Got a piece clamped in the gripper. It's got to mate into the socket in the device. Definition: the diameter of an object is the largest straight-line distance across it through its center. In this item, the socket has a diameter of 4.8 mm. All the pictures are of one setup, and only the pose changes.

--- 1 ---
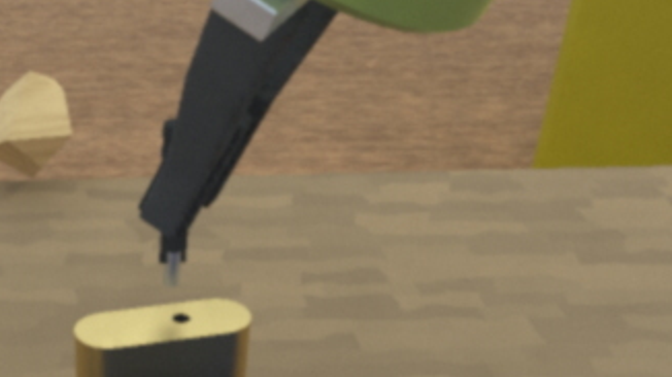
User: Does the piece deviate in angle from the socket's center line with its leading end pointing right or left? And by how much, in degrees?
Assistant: Left, 1.7°

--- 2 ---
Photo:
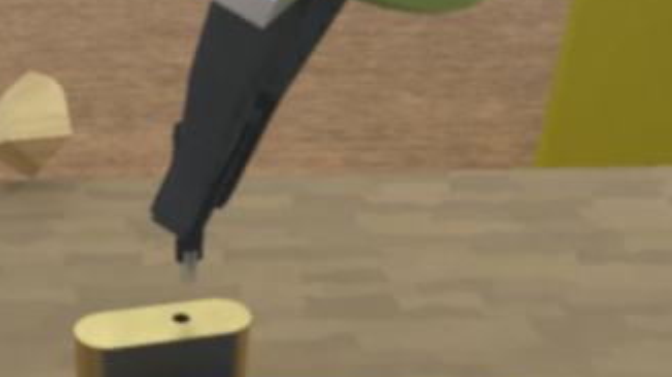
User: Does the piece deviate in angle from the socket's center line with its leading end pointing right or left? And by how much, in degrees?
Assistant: Right, 1.3°

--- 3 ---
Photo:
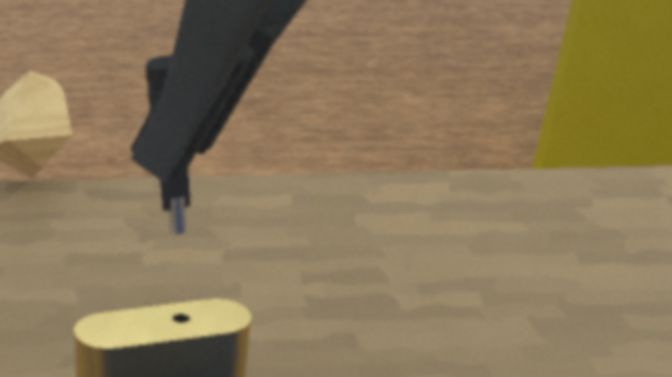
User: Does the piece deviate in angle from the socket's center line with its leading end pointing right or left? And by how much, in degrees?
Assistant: Right, 6.2°
